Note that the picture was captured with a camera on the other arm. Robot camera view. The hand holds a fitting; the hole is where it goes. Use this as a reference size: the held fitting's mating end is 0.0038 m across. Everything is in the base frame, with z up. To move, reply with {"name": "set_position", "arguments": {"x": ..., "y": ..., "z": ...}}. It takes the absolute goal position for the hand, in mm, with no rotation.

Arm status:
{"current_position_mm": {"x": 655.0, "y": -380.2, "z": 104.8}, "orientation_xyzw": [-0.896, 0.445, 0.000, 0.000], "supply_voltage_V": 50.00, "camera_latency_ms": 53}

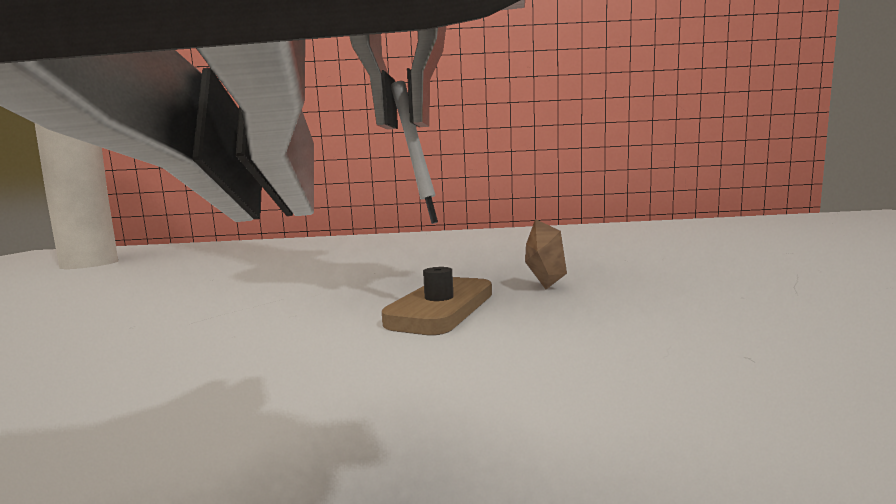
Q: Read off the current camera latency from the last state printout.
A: 53 ms
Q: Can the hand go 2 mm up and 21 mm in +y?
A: {"name": "set_position", "arguments": {"x": 655.0, "y": -359.2, "z": 106.8}}
